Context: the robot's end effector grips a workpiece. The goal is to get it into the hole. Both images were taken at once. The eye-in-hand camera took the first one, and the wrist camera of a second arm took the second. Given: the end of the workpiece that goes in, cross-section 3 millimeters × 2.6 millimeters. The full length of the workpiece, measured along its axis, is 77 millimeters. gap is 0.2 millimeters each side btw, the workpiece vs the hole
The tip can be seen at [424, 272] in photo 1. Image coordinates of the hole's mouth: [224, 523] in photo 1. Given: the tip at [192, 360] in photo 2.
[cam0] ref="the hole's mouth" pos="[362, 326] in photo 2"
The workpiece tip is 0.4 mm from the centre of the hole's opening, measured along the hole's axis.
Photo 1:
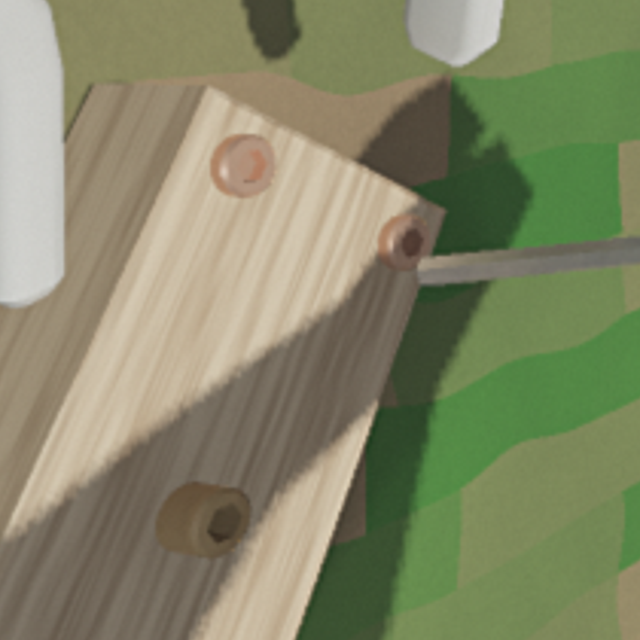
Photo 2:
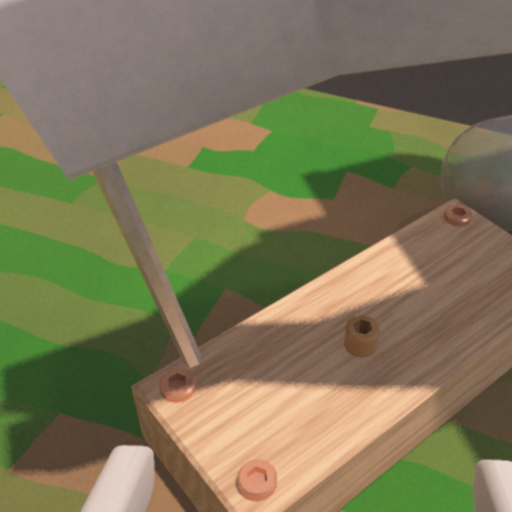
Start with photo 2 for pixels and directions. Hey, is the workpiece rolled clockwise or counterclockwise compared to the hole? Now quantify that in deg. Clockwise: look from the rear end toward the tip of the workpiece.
19° clockwise
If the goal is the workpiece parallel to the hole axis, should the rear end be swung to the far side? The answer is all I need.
yes
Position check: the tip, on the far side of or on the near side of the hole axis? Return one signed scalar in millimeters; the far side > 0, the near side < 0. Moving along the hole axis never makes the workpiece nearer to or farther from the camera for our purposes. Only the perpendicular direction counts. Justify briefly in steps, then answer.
Photo 2: tip at [192, 360], hole at [362, 326]
Photo 1: tip at [424, 272], hole at [224, 523]
Let g be the gap along the axis, d the offset away from photo 2's camera, and s the offset to the right in photo 2
s ≈ -27.8 mm
In photo 2 it looks -9.0 mm out along the axis: 0.66 g + 0.74 d + 0.14 s = -9.0
In photo 1 it looks -26.0 mm across the axis (down is positive): 0.65 d + 0.76 s = -26.0
Solving: g = 0.7 mm, d = -7.5 mm
Answer: -7.5
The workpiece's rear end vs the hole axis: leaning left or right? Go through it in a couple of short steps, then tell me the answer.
Tip at [192, 360]
30 mm back along its center line: [132, 226]
If it were straight, that would be at [174, 216]
The difference has a component of 41.5 px left
At about 7.84 px/mm, that's 41.5 / 7.84 = 5.3 mm
Its rear end leans asin(5.3 / 30) = 10° that way, so its tip points right
Answer: left
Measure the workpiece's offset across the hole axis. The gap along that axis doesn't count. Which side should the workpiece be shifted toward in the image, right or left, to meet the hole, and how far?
Right, 27.8 mm
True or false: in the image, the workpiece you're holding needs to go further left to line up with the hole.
False
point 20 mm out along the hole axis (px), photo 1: [404, 553]
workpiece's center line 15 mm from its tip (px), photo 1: [556, 258]
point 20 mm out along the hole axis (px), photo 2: [374, 239]
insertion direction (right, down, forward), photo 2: [-0.04, 0.74, 0.67]
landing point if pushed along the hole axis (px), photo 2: [193, 361]
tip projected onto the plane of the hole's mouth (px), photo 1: [421, 271]
